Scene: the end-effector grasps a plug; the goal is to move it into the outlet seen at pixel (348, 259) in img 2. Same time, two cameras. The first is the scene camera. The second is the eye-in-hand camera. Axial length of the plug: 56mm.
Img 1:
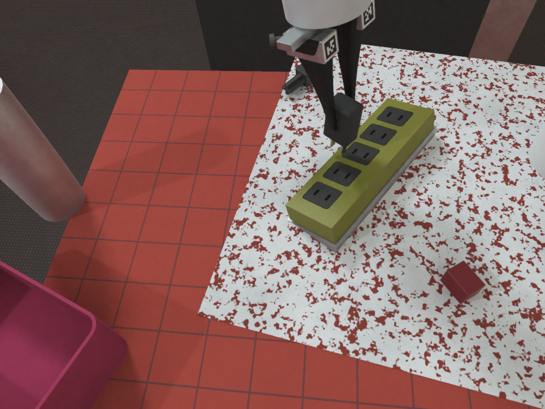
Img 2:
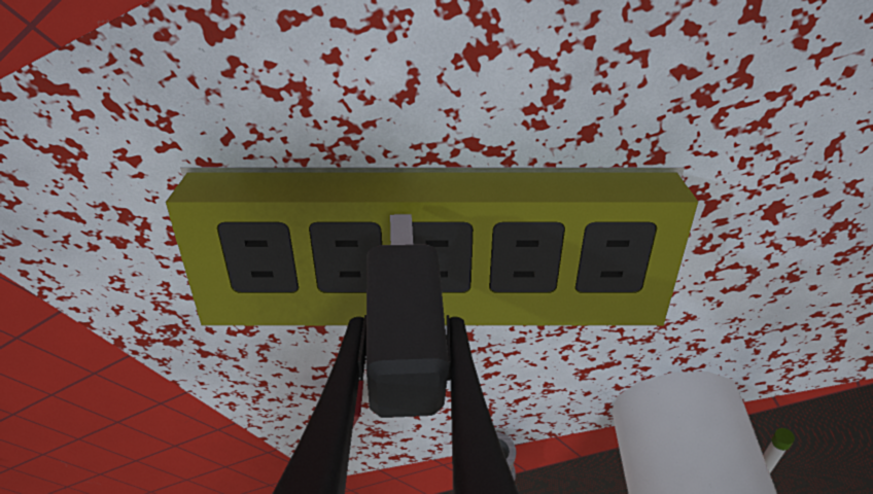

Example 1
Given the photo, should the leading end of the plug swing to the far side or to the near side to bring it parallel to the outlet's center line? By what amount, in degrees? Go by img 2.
13° to the far side

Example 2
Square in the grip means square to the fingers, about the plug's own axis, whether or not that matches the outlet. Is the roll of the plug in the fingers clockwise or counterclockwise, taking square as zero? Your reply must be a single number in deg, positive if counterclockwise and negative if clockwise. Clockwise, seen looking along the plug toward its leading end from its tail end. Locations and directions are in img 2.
-3

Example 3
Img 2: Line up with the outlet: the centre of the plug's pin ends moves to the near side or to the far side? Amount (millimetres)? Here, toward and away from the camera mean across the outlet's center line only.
19.9 mm to the far side

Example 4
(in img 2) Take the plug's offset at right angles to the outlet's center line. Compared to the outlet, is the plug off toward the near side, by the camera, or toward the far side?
Toward the near side, 19.9 mm.

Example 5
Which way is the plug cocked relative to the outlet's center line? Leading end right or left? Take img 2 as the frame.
Left

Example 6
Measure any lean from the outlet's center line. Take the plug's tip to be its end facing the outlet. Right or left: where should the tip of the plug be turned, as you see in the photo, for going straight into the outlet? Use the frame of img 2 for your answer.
right

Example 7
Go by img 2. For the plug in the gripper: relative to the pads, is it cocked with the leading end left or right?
Left

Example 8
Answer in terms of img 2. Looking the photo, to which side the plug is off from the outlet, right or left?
Right

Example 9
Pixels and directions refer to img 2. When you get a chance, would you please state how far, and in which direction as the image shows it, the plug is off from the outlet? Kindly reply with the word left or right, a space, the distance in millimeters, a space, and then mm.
right 15.2 mm

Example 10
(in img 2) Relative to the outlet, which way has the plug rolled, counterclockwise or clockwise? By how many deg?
2° clockwise
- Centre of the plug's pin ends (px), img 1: (337, 148)
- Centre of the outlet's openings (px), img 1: (341, 173)
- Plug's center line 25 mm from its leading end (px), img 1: (341, 129)
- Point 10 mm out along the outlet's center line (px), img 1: (340, 165)
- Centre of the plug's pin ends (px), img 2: (400, 230)
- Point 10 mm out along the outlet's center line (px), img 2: (344, 277)
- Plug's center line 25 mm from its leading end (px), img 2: (403, 294)
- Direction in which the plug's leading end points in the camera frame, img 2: [-0.07, -0.75, 0.66]
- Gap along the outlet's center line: 8.1 mm
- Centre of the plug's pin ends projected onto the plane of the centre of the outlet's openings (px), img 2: (401, 216)
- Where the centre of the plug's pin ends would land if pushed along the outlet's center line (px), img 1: (338, 155)
